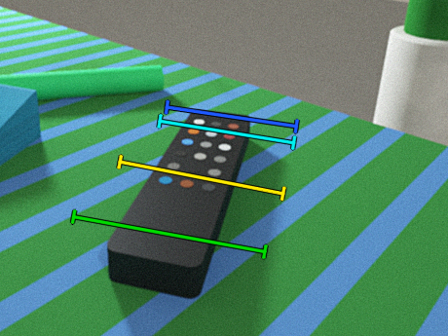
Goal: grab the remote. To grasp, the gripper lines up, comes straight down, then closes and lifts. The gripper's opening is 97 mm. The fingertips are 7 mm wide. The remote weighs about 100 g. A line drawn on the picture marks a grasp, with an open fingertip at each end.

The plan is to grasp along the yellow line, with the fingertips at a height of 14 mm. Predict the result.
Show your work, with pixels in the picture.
Open fingertips: (119, 161) and (283, 193)
Way in: clear.
The fingers overlap it by 4 mm from their tips.
Width at the pads: 43 mm
Once gripped, the pads press on it head-on.
Weight: about 100 g
Center of mass: (195, 179), 5 mm horizontally from the middle of where it's gripped
The pads can hold that.
Answer: It's held firmly, and lifts cleanly.
